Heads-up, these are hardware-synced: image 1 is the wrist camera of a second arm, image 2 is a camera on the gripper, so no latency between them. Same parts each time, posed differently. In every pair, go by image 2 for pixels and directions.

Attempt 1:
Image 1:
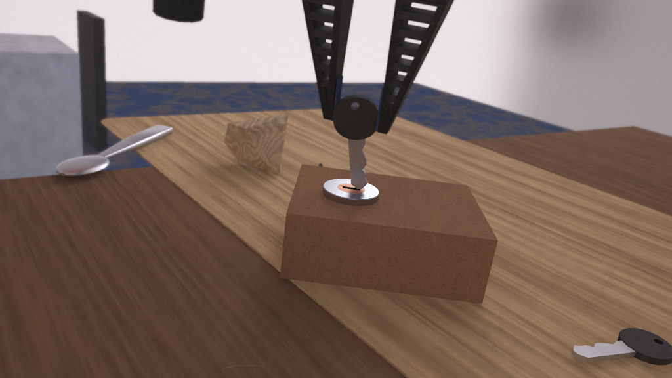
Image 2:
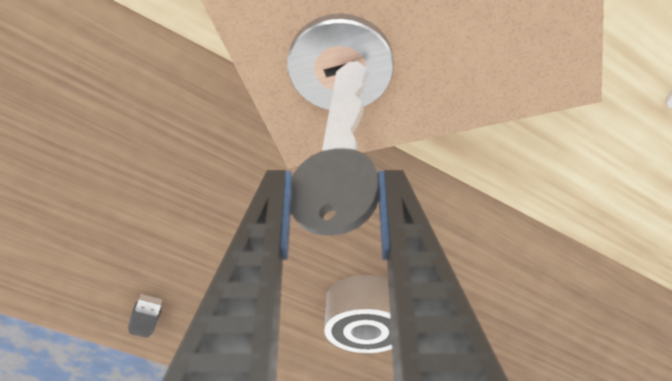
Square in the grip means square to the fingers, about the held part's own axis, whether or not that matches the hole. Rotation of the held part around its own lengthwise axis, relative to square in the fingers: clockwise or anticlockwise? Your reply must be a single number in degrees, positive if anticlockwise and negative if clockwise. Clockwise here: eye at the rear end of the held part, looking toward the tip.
17

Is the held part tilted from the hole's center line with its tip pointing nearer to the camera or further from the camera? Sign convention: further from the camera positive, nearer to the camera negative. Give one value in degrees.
-15

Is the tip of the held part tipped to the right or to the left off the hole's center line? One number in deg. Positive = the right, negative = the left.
6

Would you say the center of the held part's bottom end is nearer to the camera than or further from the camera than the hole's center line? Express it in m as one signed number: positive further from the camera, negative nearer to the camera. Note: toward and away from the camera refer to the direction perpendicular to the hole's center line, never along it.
-0.0021
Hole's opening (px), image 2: [340, 69]

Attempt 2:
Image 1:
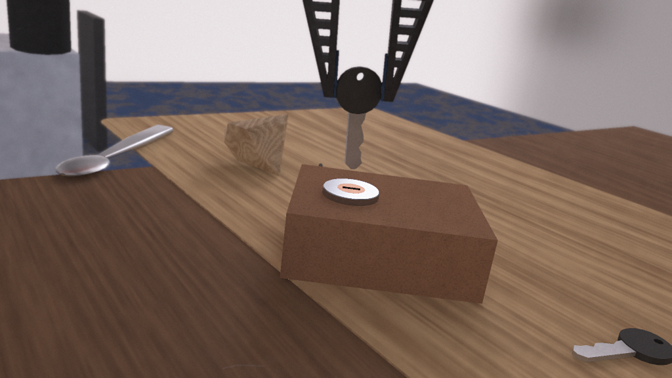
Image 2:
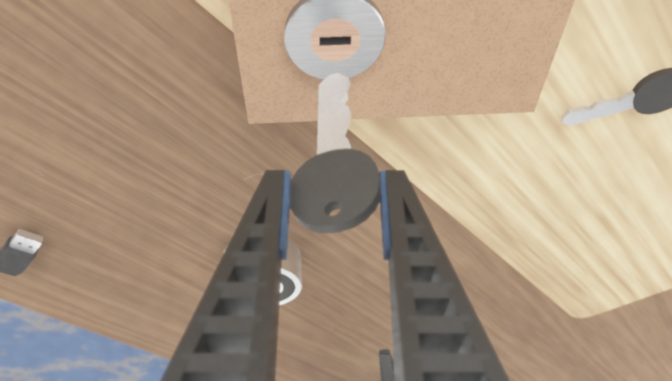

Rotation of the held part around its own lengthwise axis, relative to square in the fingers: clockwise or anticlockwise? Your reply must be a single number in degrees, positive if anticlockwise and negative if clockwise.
17

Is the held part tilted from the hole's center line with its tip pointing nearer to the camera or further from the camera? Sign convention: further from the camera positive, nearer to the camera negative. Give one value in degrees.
-2

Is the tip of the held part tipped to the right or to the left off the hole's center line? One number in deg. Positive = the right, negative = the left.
4

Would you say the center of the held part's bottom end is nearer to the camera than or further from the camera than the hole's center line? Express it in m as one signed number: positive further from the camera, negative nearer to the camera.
0.0035
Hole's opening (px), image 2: [335, 40]
